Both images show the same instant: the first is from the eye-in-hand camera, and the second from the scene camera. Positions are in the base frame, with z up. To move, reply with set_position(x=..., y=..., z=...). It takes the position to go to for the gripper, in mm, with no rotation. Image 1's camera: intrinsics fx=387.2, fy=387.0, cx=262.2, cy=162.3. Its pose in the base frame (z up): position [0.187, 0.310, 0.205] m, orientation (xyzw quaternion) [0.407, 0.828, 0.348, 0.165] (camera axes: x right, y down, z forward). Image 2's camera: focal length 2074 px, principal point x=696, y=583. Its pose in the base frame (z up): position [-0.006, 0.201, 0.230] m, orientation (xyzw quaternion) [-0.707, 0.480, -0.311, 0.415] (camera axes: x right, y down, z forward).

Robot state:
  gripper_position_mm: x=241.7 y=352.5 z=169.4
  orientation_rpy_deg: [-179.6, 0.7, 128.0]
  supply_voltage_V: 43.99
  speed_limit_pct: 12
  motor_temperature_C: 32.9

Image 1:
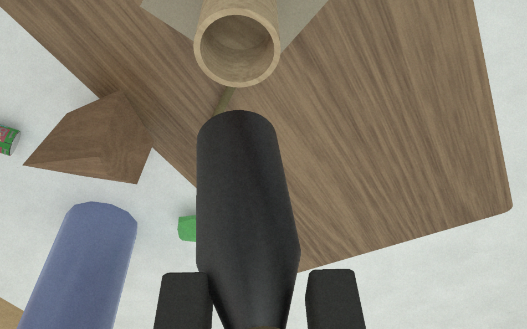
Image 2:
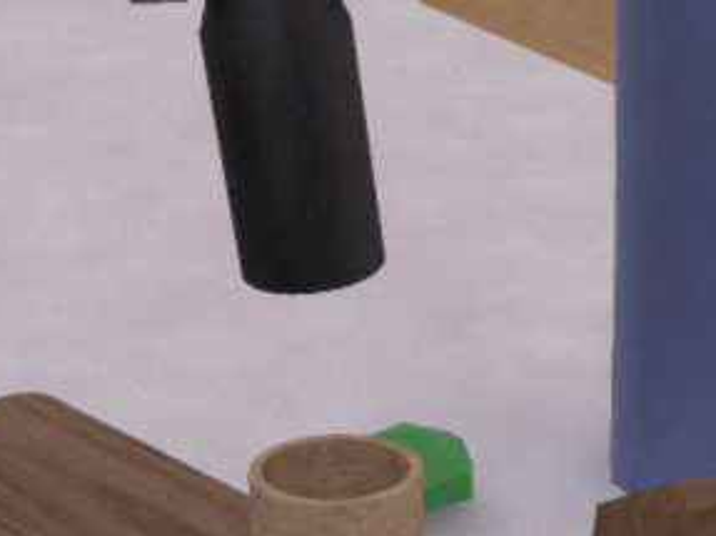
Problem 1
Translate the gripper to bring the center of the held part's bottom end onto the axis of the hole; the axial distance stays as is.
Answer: set_position(x=233.5, y=345.6, z=169.4)
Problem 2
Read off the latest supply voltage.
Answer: 43.99 V
